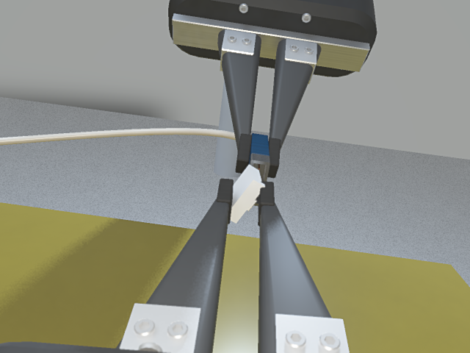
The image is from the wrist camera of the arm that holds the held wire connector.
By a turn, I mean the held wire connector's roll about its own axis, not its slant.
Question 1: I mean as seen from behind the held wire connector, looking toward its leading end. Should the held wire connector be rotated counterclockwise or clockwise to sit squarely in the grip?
counterclockwise
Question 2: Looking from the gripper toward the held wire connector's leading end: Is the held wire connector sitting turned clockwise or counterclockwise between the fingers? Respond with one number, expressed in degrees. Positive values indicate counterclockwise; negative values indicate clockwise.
-32
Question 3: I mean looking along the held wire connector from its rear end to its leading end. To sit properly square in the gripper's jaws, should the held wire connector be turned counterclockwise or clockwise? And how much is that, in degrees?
32° counterclockwise
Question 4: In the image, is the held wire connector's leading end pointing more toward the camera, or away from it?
away
